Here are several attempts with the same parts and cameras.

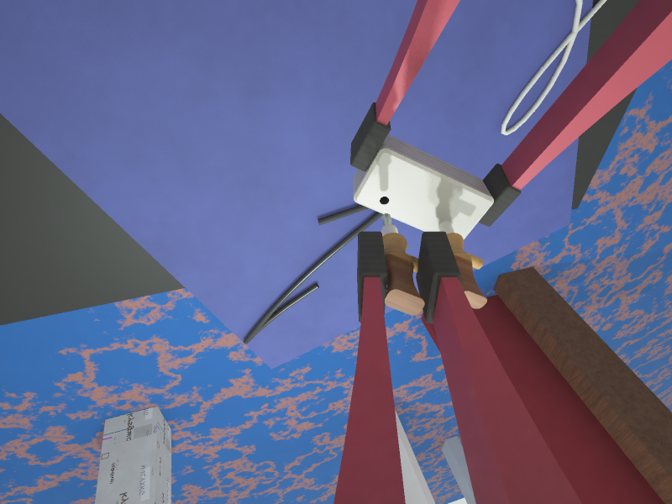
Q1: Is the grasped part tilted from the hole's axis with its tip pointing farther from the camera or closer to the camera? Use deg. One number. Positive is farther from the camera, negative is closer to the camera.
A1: 9.6
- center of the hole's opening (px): (384, 200)

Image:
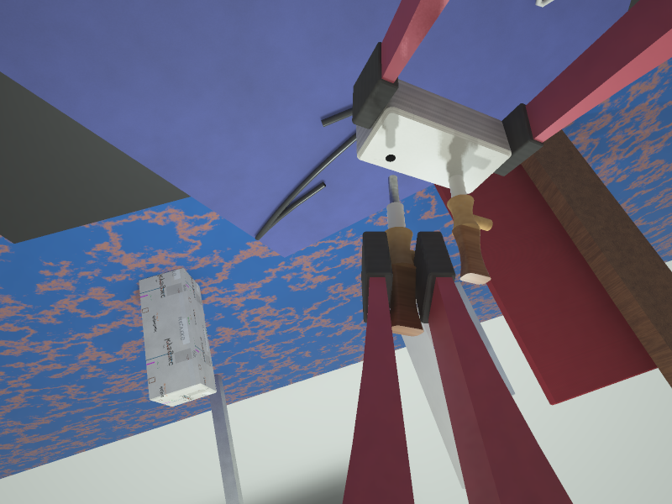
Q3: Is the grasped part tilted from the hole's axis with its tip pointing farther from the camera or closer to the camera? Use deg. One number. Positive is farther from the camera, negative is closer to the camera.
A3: 0.3
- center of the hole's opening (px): (390, 158)

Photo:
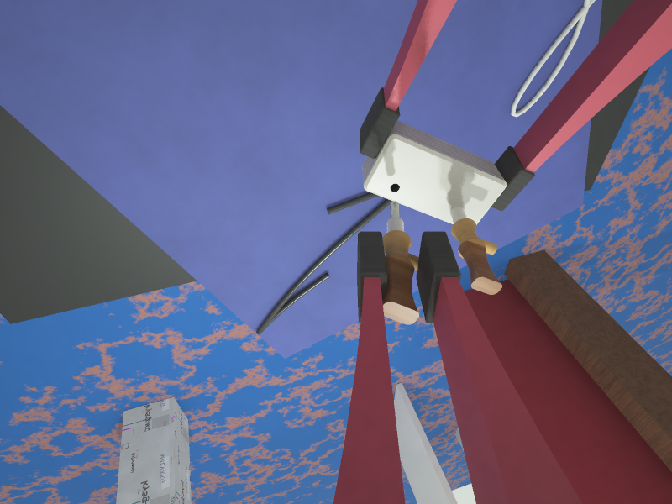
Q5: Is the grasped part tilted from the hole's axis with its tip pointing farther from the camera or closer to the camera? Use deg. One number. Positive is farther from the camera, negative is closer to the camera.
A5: 3.2
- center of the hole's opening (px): (394, 187)

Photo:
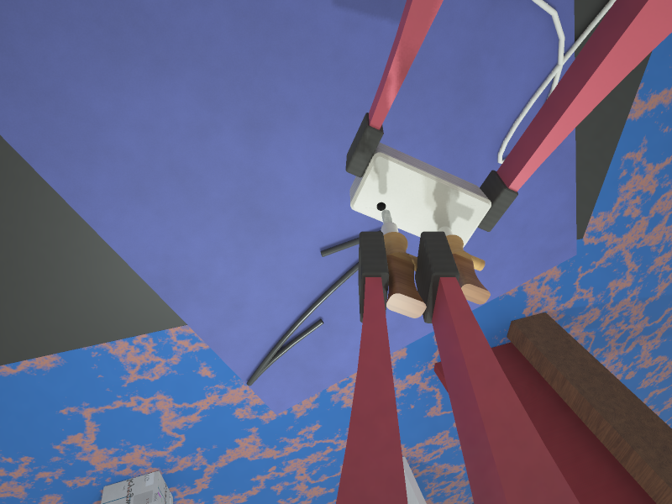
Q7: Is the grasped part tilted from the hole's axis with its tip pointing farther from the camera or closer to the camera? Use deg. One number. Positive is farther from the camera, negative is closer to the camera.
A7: -0.7
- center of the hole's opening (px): (381, 206)

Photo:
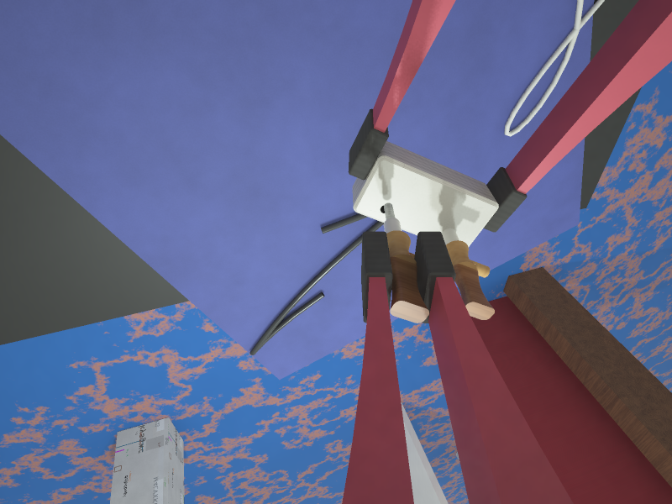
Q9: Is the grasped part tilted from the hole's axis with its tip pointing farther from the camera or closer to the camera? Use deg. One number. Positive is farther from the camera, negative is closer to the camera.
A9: 1.1
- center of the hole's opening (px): (385, 209)

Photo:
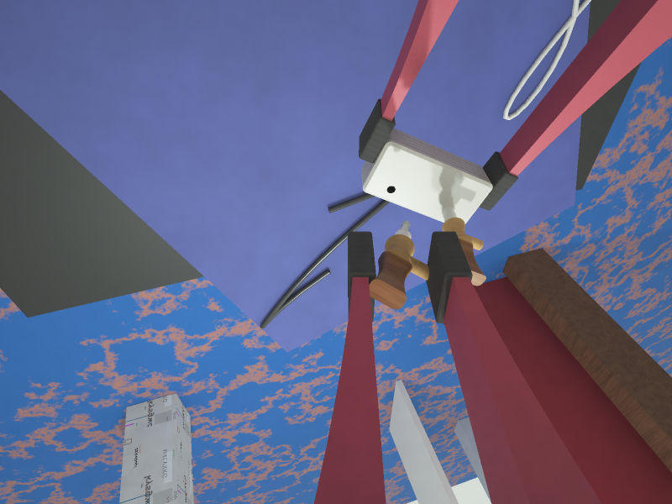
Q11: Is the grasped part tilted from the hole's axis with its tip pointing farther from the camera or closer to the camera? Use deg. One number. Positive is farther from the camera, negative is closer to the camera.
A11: 19.0
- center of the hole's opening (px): (391, 189)

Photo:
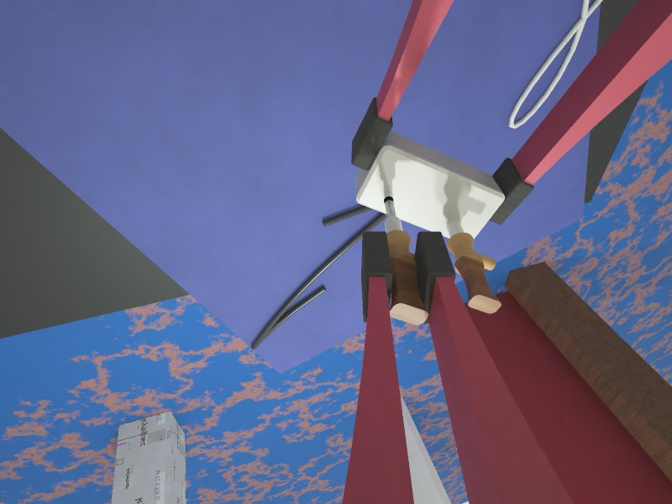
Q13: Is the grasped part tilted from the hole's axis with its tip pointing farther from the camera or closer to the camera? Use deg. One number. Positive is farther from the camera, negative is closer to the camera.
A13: 0.0
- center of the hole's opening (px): (388, 200)

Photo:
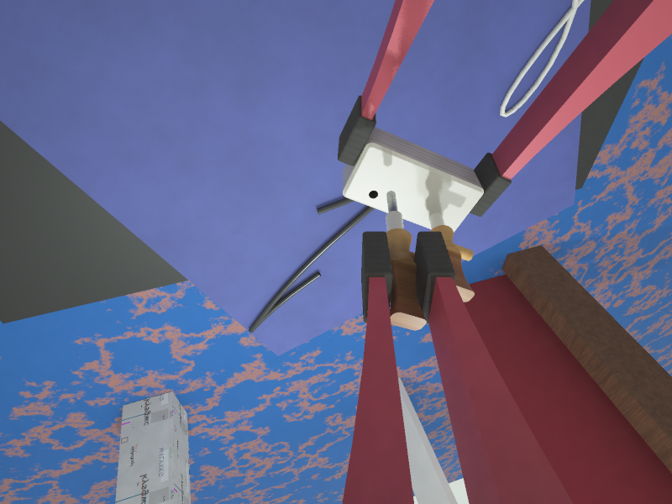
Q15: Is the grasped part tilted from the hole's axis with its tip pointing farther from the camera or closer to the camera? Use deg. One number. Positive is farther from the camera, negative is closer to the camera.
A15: -4.7
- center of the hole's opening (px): (373, 194)
